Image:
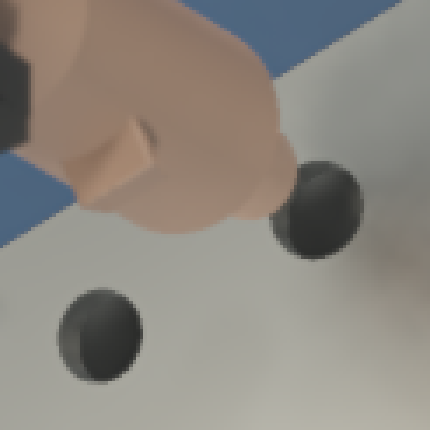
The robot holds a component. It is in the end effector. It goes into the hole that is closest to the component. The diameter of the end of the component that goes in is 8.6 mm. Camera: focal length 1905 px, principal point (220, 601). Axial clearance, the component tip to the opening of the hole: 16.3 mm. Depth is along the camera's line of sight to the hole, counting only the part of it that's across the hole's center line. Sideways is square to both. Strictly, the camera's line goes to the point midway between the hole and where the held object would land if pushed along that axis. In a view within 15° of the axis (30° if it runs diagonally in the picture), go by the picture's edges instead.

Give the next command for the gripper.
It's lined up and straight, so slide it straight in.
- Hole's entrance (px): (316, 210)
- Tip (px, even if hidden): (253, 173)
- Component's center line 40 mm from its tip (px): (43, 47)
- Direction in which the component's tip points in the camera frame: [0.38, 0.01, 0.92]
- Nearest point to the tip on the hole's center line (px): (254, 173)
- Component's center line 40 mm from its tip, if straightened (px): (42, 49)
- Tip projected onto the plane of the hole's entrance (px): (315, 209)
